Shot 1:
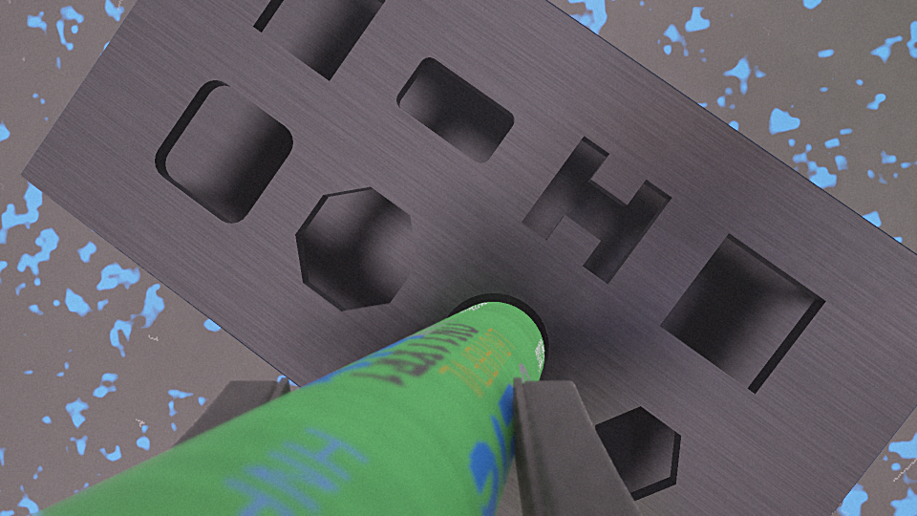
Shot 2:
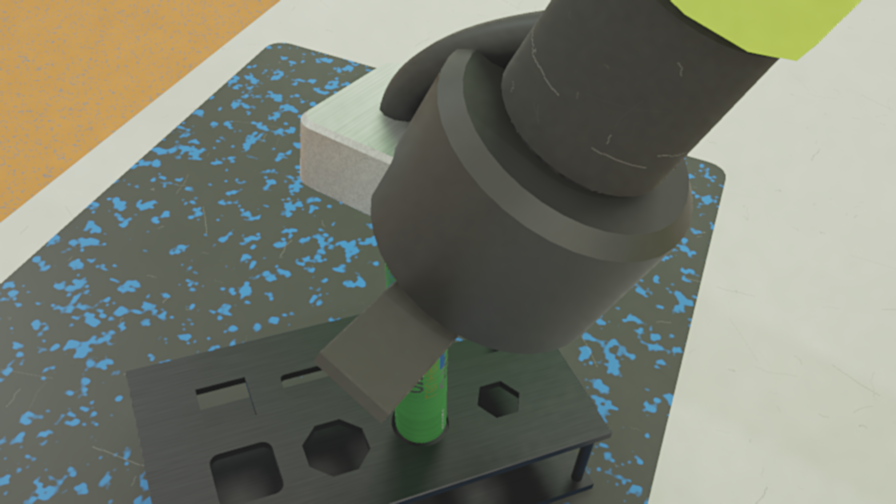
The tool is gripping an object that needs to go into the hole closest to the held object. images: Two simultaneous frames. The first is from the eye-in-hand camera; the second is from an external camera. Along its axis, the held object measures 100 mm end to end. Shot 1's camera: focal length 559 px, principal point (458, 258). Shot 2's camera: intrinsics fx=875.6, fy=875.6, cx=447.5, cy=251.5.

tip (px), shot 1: (493, 352)
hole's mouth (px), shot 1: (493, 350)
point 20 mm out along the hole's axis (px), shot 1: (492, 370)
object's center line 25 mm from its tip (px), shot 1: (469, 379)
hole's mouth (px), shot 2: (420, 422)
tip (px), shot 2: (420, 419)
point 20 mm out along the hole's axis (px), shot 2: (423, 390)
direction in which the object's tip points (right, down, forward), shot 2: [-0.01, 0.65, 0.76]
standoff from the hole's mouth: 1.5 mm
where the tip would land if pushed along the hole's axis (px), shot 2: (420, 422)
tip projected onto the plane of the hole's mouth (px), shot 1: (493, 350)
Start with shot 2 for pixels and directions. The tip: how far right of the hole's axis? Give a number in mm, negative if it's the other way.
0.2
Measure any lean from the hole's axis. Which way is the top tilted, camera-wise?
Toward the camera.
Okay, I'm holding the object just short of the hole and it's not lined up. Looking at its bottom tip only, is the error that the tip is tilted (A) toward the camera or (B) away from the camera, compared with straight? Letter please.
B
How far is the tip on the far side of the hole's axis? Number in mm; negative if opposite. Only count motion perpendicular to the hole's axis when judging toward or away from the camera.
0.0
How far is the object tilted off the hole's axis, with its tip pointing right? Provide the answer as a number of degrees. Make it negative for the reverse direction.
4
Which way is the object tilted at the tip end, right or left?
Right
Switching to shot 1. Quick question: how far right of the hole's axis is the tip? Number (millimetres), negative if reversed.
0.1
